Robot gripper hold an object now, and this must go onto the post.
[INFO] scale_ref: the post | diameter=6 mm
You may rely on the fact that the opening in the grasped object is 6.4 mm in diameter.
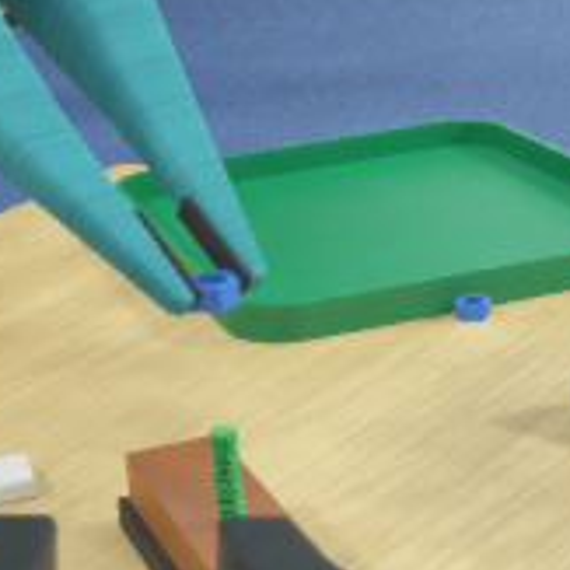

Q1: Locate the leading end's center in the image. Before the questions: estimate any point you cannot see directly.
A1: [213, 305]

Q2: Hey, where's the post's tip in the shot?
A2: [223, 429]

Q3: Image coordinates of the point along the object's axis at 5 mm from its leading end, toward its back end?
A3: [211, 280]

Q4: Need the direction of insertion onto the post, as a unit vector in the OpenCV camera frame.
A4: [0.10, 0.87, 0.48]

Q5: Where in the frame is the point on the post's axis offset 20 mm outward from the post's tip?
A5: [215, 335]

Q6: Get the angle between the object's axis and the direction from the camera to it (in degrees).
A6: 71°

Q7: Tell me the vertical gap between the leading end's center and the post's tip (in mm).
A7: 26.3 mm

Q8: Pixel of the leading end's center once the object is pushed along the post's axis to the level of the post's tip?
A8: [223, 429]
